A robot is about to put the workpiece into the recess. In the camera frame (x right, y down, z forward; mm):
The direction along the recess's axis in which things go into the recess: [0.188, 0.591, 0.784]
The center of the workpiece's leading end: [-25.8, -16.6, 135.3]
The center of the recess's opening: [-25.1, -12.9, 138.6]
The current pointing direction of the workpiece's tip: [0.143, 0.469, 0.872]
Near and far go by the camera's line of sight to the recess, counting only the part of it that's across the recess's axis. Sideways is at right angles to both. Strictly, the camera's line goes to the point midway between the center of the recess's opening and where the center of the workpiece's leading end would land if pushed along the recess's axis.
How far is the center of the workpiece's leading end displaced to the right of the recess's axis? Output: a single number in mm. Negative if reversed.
0.6
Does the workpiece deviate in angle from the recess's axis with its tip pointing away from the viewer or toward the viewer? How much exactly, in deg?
Away, 8.9 deg
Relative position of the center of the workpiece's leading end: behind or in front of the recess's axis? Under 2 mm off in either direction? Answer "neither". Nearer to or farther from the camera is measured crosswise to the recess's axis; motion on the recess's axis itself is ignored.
neither
